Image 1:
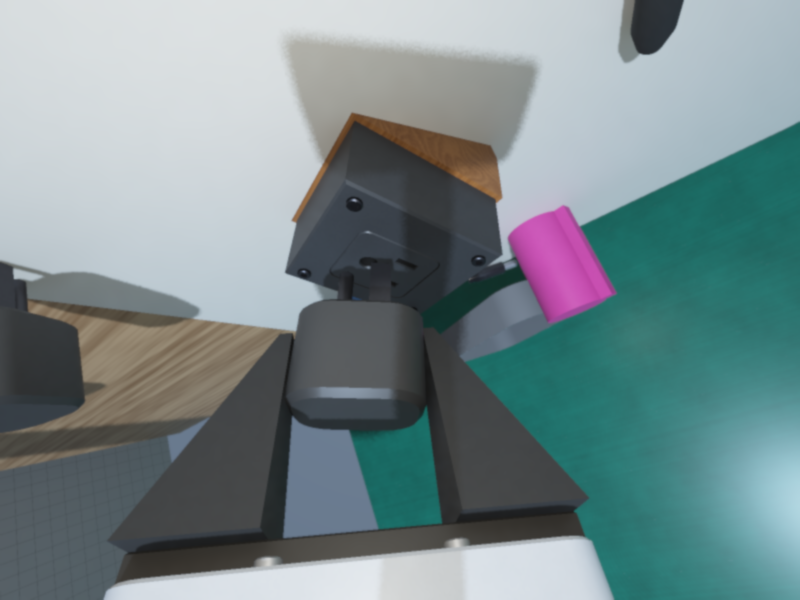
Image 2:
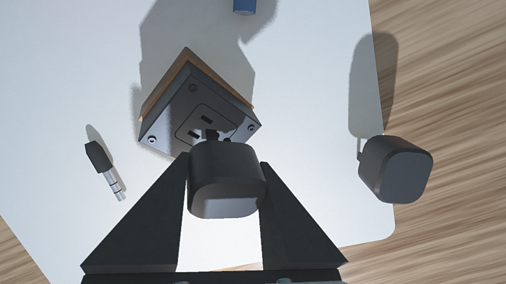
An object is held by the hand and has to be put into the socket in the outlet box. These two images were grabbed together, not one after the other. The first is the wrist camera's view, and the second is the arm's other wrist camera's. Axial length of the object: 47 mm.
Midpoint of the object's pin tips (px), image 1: [364, 275]
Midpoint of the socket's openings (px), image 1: [383, 268]
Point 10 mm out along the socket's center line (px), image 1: [381, 293]
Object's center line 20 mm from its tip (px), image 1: [361, 328]
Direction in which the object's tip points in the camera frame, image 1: [0.00, -0.82, 0.58]
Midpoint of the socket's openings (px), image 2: [207, 131]
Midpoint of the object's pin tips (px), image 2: [217, 139]
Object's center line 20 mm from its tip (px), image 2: [221, 161]
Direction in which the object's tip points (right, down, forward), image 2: [-0.22, -0.61, 0.76]
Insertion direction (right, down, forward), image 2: [-0.27, -0.56, 0.78]
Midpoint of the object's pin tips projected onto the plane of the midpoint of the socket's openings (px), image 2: [216, 134]
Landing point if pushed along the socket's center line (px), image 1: [366, 263]
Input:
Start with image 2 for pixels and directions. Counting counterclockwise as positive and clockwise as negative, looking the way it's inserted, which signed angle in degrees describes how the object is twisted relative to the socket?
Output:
28.2°
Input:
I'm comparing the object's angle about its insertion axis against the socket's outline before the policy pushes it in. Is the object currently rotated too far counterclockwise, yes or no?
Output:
Yes.
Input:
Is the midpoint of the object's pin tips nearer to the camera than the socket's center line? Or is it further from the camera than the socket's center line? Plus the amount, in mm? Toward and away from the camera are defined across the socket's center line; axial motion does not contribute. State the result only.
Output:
Further, 4.1 mm
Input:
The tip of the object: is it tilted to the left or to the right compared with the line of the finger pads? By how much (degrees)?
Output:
Left, 4.8°
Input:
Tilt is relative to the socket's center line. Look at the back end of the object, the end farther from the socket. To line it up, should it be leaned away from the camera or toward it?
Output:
Toward it
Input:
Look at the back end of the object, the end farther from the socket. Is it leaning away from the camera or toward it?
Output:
Away
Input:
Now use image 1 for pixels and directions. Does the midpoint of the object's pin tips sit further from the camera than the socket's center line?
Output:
No
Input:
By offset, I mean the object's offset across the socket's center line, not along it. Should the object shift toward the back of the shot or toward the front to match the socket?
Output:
Toward the back
